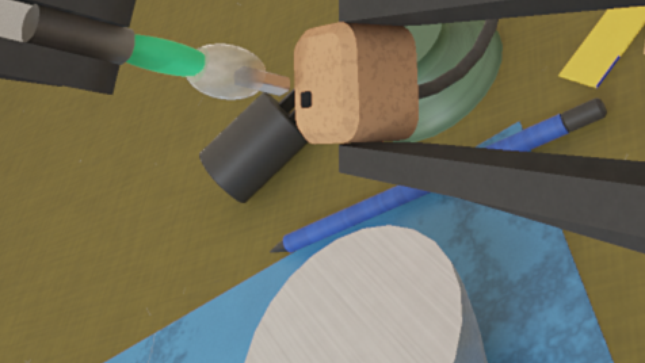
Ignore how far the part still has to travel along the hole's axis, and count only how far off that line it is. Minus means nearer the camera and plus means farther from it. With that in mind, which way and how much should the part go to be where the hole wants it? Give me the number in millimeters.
-2 mm
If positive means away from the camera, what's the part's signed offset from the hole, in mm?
+2 mm
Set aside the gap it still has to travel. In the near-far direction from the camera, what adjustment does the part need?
Move it nearer the camera.
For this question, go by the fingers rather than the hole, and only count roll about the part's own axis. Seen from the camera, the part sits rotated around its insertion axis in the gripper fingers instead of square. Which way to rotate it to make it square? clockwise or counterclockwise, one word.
clockwise
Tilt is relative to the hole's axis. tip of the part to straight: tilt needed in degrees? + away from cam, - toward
-4°
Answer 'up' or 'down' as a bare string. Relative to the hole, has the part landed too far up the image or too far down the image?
up
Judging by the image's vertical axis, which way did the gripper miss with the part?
Up
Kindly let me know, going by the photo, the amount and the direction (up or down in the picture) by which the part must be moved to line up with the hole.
Down, 2 mm
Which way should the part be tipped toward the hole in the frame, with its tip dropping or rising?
rising
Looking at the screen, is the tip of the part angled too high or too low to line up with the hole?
Too low
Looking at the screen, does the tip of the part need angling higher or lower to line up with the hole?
Higher
